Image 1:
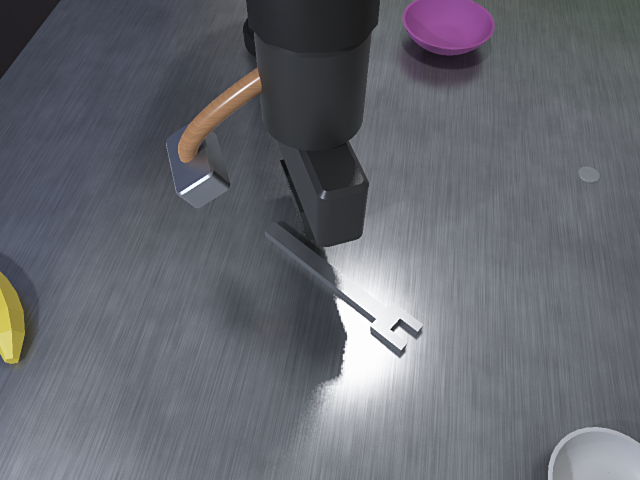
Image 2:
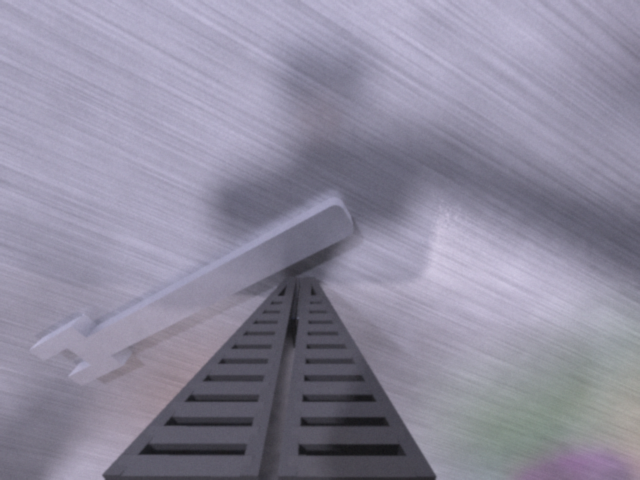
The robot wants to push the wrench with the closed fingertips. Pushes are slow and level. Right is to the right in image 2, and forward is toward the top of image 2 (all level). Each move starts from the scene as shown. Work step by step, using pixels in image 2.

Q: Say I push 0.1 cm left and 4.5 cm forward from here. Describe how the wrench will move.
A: Center of mass: (169, 306)
Path: (301, 291) to (295, 189)
Looking along the push, its line passes 5.9 cm right of the center of mass.
Pushing on the right turns it counterclockwise.
Answer: It slides, and turns counterclockwise by about 15° (seen from above).

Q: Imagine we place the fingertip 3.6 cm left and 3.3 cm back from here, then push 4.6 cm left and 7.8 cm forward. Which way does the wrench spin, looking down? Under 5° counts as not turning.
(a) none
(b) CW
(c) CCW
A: Center of mass: (169, 306)
Path: (228, 345) to (66, 189)
Looking along the push, its line passes 0.8 cm right of the center of mass.
Pushing on the right turns it counterclockwise.
Answer: c

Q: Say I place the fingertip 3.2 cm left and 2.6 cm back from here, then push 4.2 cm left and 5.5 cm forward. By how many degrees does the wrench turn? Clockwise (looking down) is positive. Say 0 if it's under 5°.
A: Center of mass: (169, 306)
Path: (234, 334) to (105, 229)
Looking along the push, its line passes 1.1 cm right of the center of mass.
Pushing on the right turns it counterclockwise.
Answer: -41
